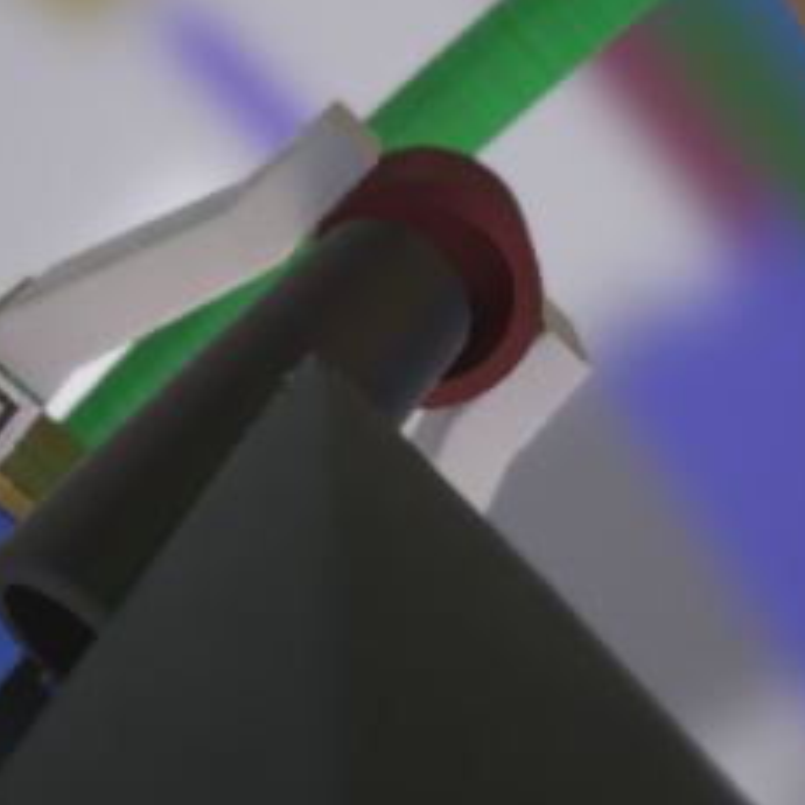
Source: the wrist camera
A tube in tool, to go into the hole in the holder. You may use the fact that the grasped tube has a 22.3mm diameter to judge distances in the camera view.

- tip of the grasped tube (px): [388, 298]
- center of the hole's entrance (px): [421, 299]
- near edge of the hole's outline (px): [432, 208]
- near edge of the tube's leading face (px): [386, 220]
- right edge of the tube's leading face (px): [469, 328]
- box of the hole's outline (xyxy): [328, 208, 514, 384]
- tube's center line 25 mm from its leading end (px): [281, 415]
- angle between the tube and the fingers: 28.5 degrees
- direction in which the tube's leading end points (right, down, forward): [0.42, -0.50, 0.75]
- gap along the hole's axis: 9.3 mm
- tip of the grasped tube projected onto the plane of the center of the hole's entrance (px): [392, 275]
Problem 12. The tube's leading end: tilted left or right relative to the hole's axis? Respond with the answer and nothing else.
right
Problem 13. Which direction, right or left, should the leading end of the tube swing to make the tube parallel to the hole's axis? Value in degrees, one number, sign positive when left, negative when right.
23.0
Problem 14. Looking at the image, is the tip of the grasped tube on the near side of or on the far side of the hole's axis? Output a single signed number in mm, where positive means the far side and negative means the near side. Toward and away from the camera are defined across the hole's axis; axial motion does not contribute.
-2.9
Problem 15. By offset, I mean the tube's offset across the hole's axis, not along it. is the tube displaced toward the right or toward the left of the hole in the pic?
toward the left
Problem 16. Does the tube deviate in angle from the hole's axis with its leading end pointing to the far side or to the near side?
near side
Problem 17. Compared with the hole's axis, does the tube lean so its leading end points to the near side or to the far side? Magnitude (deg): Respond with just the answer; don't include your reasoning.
near side, 17.4 degrees
